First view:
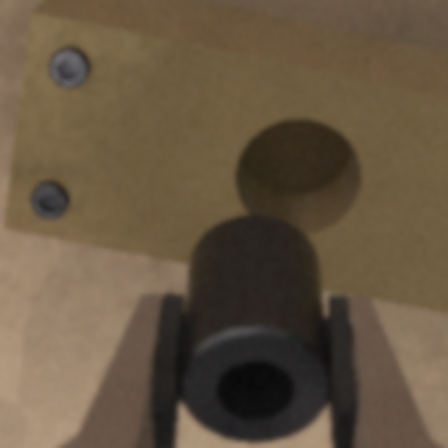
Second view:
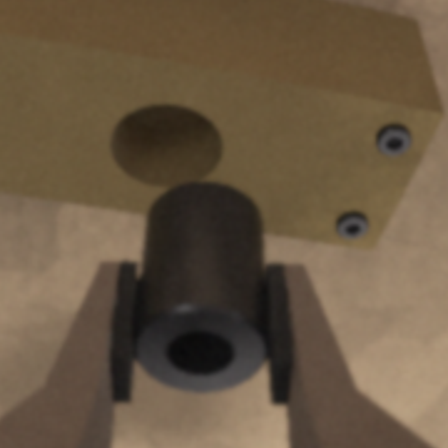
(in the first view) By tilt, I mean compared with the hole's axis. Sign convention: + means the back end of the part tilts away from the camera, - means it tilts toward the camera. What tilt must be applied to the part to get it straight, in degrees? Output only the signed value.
-6
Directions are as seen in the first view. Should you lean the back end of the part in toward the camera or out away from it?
toward
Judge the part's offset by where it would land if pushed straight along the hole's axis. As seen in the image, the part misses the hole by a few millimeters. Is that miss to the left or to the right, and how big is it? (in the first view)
To the left, 5.6 mm
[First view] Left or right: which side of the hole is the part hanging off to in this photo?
left
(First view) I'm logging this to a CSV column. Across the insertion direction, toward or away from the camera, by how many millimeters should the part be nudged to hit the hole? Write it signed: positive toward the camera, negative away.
3.0
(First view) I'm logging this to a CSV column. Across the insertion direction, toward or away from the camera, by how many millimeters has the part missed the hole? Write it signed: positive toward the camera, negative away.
-3.0
